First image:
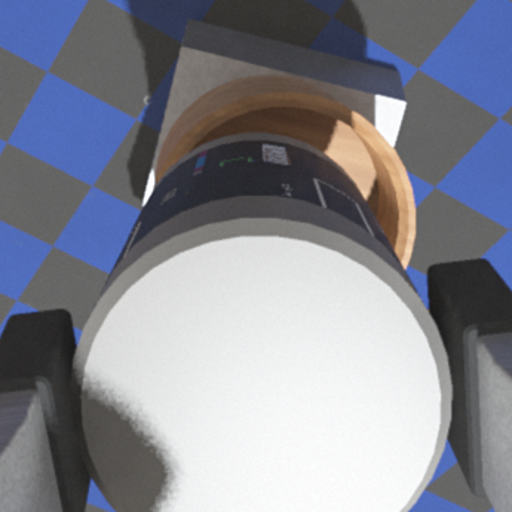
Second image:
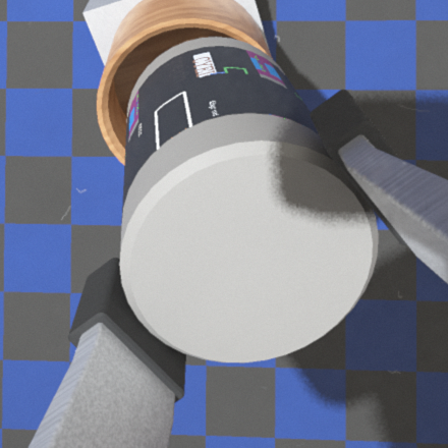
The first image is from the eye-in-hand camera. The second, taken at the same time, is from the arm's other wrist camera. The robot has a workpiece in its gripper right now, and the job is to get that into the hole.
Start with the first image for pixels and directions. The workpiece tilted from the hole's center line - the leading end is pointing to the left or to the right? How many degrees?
Right, 4 degrees
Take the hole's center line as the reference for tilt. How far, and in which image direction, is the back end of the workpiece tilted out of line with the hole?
4° to the left
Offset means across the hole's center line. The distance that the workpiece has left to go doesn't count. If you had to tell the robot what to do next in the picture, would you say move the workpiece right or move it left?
I'd say move it right.
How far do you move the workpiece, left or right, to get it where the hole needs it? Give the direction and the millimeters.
7.8 mm right
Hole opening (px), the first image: [282, 226]
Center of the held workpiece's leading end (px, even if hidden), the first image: [255, 249]
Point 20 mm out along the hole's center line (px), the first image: [292, 249]
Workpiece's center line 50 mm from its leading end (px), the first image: [257, 332]
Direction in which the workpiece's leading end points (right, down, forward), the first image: [0.03, -0.17, 0.98]
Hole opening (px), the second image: [191, 108]
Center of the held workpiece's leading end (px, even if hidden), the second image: [211, 116]
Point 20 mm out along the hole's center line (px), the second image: [193, 134]
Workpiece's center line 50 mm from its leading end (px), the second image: [233, 194]
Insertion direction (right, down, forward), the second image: [-0.07, -0.37, 0.92]
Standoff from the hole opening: 1.68 cm
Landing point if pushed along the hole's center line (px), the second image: [209, 95]
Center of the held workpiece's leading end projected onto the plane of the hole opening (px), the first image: [250, 230]
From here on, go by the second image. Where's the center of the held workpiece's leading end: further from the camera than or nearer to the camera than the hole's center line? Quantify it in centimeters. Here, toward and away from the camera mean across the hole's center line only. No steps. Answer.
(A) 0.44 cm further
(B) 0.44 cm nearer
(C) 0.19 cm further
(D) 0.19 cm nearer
B
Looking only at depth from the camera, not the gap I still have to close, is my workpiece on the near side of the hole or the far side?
It's on the near side.
